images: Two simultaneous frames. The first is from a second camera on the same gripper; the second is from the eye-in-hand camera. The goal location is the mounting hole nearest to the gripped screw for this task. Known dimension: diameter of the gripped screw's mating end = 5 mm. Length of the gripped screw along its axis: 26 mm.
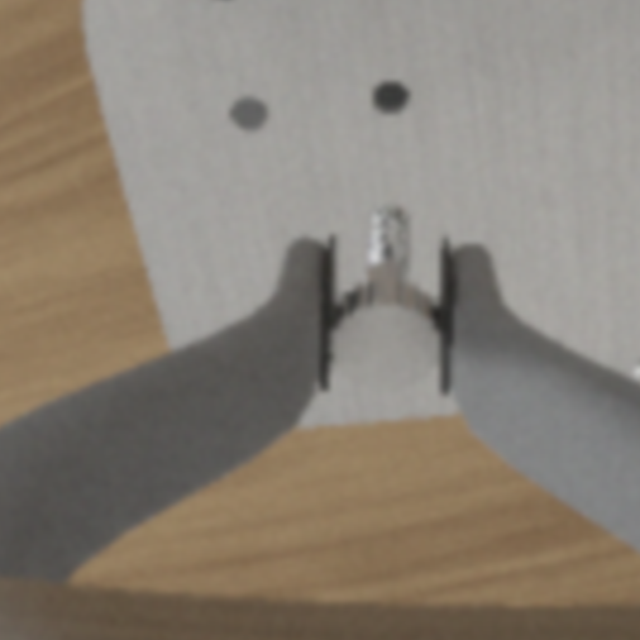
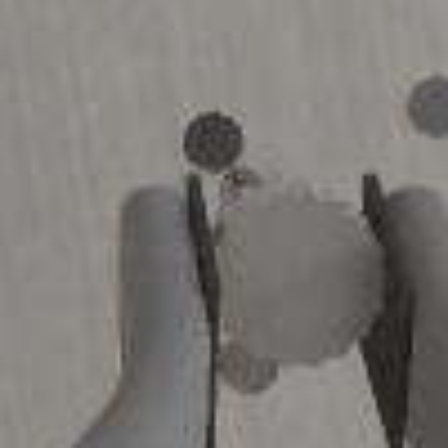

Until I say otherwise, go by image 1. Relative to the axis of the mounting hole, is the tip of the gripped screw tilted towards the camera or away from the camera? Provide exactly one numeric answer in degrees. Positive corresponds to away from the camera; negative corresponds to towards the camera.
0
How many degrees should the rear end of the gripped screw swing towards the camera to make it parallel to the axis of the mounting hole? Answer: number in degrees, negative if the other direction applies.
0
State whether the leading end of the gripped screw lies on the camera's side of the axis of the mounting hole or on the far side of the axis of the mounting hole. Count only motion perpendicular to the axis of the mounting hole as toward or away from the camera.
Far side
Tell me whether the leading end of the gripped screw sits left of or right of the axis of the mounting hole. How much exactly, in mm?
0.0 mm
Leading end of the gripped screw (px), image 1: (388, 219)
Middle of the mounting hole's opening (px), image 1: (391, 98)
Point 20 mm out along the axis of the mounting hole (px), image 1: (389, 167)
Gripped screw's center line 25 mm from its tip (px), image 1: (386, 344)
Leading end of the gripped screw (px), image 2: (250, 191)
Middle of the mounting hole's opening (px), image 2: (213, 143)
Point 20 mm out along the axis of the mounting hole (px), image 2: (238, 191)
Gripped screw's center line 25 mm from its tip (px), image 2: (296, 277)
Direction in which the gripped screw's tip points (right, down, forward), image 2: [0.00, -0.05, 1.00]
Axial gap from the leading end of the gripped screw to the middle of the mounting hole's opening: 29.2 mm
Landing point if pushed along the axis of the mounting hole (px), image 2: (212, 120)
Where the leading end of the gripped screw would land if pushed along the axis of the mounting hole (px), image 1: (391, 111)
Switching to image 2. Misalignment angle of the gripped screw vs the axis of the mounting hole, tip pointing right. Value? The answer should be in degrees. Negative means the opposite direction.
0
